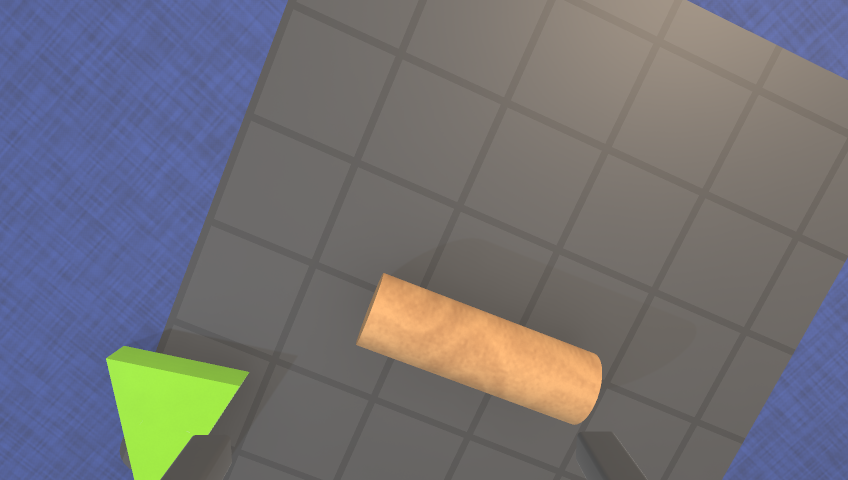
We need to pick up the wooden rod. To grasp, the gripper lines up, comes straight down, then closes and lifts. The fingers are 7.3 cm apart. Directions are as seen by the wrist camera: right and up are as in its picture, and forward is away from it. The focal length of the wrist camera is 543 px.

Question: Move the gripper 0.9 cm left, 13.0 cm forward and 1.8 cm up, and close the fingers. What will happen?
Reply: The fingers miss it, and close on air.

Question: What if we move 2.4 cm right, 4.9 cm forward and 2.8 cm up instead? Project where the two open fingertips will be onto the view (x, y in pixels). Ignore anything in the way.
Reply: (370, 294) and (610, 294)
